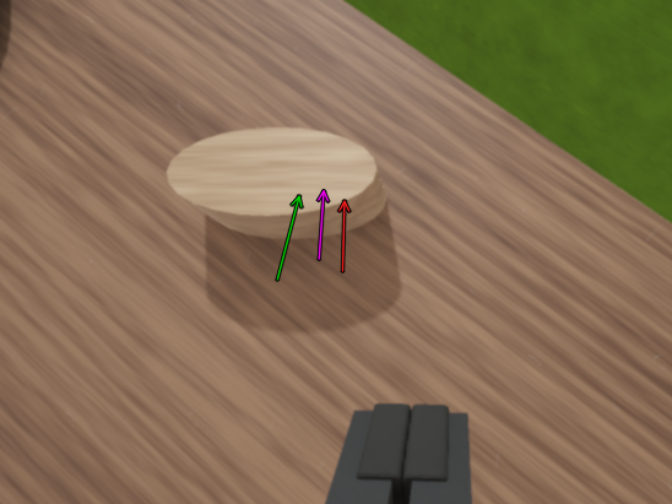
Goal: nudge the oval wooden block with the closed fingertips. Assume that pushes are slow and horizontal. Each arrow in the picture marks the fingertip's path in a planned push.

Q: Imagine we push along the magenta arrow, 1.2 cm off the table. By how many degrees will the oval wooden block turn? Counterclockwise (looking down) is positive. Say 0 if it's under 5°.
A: 24
